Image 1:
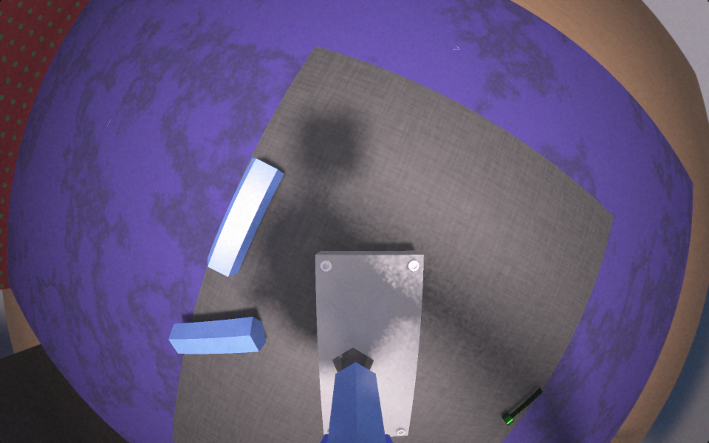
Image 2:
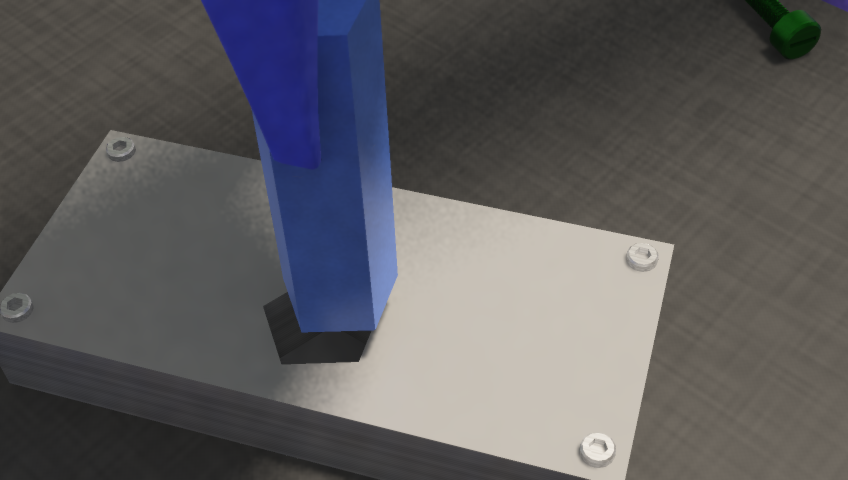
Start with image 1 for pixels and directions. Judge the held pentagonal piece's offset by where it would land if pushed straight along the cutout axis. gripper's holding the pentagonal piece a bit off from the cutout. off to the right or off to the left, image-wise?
to the right
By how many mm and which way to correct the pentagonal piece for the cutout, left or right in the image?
1.6 mm left
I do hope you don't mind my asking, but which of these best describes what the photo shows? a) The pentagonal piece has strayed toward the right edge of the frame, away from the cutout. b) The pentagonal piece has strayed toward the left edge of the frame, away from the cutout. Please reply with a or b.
a
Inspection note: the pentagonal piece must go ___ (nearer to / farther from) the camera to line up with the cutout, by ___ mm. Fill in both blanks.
Nearer to, 3.8 mm
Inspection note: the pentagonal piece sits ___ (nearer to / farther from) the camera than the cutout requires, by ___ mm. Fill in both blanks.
Farther from, 3.8 mm
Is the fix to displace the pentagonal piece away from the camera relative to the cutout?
No
